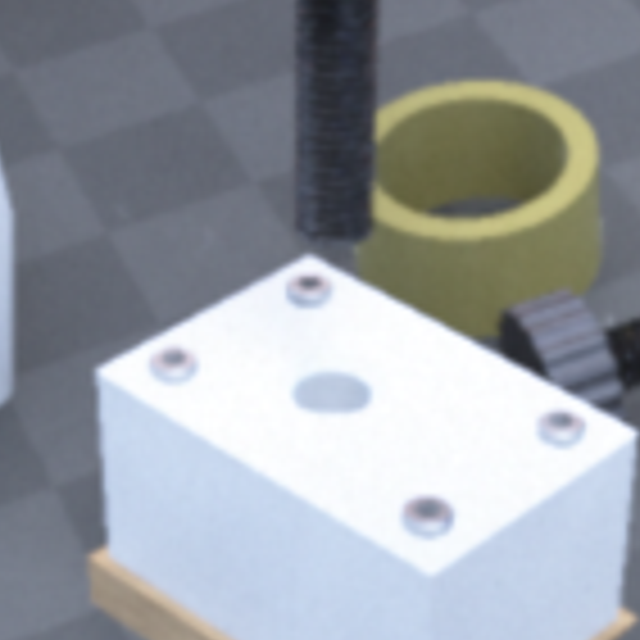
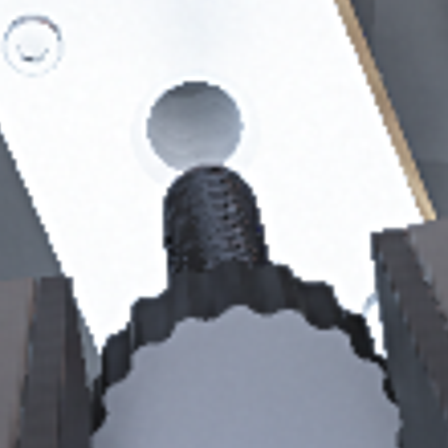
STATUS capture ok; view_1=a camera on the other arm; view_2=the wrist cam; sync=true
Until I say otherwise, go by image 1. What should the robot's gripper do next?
It's lined up and straight, so guide it straight in.
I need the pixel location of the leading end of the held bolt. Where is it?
(334, 228)
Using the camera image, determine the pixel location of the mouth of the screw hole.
(332, 382)
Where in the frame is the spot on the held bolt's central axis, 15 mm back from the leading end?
(336, 93)
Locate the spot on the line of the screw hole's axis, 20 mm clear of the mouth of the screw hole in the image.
(333, 216)
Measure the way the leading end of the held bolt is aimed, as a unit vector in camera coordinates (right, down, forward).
[-0.05, 0.79, 0.61]
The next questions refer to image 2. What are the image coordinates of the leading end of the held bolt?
(209, 209)
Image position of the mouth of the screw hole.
(195, 132)
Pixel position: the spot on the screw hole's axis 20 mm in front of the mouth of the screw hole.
(208, 218)
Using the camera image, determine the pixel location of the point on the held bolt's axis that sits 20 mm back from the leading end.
(226, 315)
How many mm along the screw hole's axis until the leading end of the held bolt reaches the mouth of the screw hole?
18 mm
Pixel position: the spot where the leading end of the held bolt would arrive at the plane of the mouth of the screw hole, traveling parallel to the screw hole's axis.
(197, 131)
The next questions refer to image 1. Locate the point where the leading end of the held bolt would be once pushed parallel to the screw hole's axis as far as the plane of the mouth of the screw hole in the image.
(333, 381)
